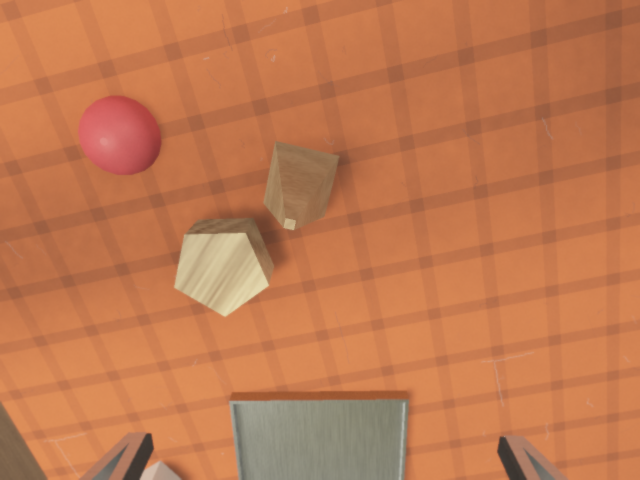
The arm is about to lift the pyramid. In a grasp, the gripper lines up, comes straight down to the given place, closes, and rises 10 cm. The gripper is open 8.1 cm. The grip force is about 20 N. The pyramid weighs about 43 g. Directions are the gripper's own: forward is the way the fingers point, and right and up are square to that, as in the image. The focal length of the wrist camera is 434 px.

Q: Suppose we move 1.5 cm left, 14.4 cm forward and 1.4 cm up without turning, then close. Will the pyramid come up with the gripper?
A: Yes.

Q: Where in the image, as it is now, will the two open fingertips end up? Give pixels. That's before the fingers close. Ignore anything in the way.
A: (222, 209) and (373, 209)
